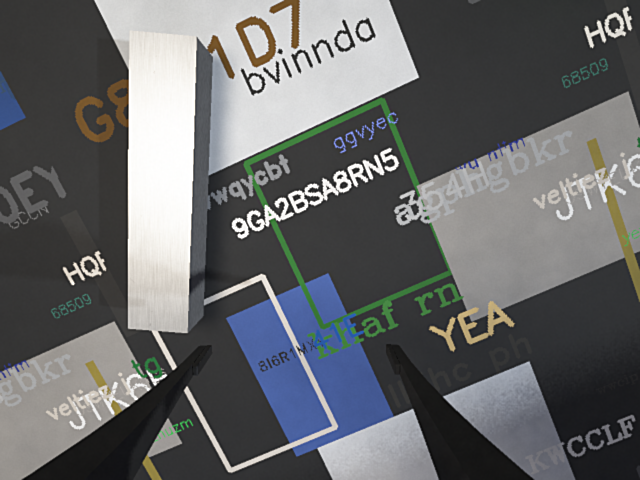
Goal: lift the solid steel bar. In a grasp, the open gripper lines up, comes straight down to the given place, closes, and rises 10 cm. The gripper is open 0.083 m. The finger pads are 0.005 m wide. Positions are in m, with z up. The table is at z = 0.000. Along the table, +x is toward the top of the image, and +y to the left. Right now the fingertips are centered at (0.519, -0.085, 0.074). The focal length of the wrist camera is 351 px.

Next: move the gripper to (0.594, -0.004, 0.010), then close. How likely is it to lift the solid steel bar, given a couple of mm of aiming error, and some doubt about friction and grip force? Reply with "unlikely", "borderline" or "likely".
likely

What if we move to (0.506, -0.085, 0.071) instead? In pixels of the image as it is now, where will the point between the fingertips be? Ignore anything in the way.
(299, 369)

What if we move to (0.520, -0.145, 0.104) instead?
(444, 378)
